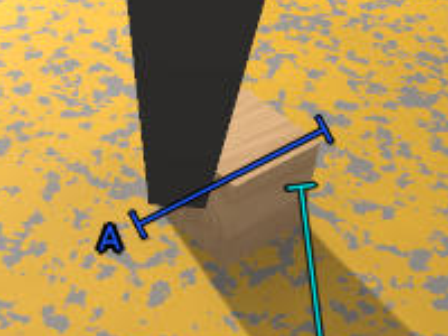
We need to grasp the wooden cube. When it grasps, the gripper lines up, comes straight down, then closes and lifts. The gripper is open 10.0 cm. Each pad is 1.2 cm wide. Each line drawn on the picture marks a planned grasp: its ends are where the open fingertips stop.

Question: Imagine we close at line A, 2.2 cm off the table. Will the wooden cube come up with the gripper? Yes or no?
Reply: Yes
